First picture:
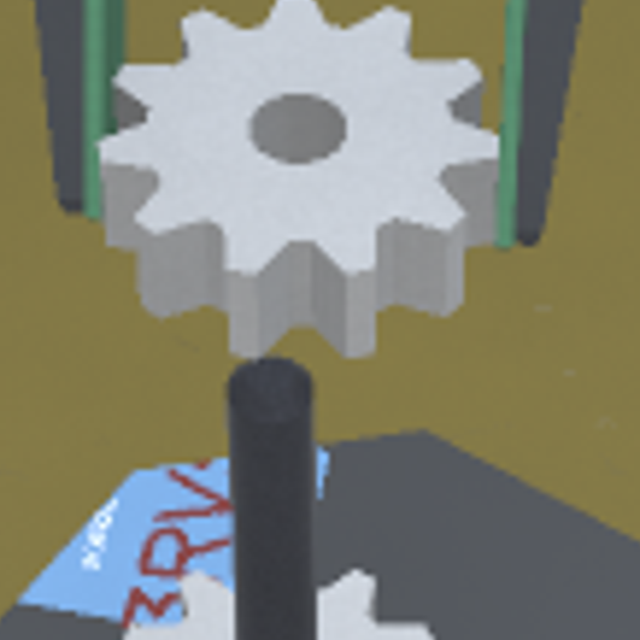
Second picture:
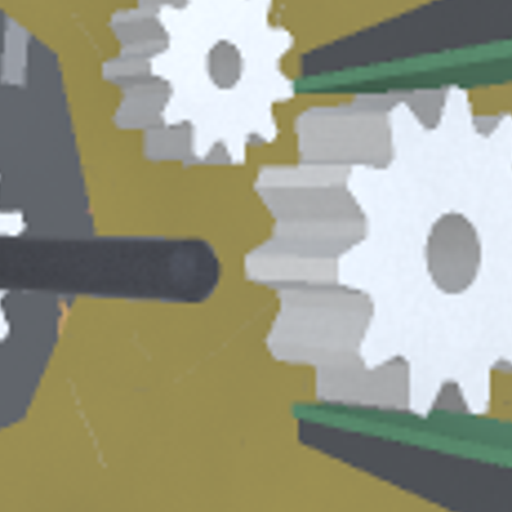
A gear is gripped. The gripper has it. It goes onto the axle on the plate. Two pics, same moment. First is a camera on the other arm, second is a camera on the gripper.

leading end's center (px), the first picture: (299, 213)
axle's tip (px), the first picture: (269, 375)
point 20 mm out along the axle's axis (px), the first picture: (265, 215)
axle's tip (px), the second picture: (207, 271)
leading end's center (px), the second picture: (358, 251)
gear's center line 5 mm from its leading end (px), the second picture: (404, 252)
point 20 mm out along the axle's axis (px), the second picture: (370, 277)
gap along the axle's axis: 19 mm
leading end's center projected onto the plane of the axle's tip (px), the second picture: (201, 247)
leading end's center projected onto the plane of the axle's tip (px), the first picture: (301, 369)

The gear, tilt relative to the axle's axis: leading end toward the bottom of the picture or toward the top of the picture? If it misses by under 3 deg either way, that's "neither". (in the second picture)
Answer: neither

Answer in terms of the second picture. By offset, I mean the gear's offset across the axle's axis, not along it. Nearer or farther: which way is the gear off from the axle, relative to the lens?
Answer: Nearer

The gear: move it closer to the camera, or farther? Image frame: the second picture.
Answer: Farther
